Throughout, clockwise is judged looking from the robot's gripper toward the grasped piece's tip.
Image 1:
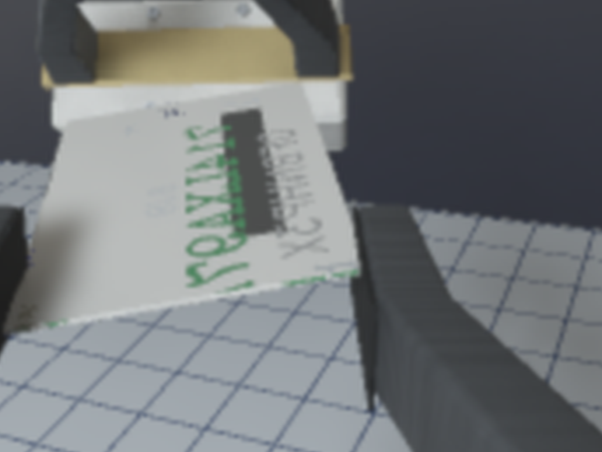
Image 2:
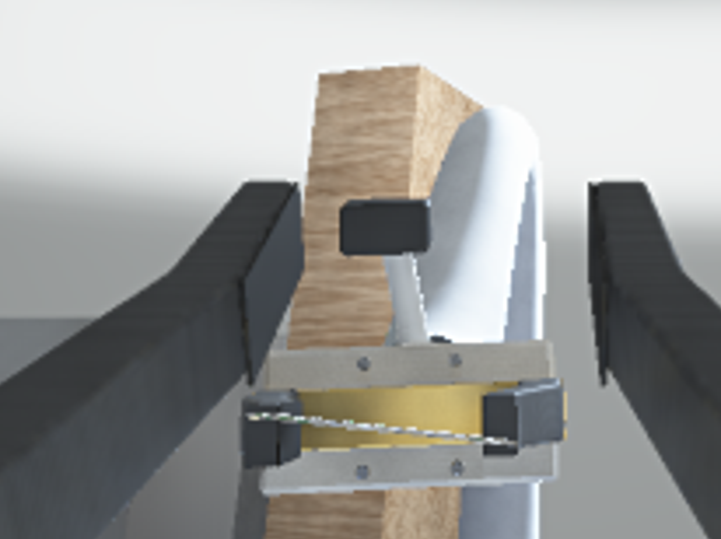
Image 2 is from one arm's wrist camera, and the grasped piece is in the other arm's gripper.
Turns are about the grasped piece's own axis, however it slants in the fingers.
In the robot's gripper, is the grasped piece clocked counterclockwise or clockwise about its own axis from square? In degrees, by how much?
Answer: Counterclockwise, 8°
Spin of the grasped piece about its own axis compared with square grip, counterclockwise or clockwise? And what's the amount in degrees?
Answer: Counterclockwise, 8°
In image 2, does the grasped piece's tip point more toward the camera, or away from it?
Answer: Toward
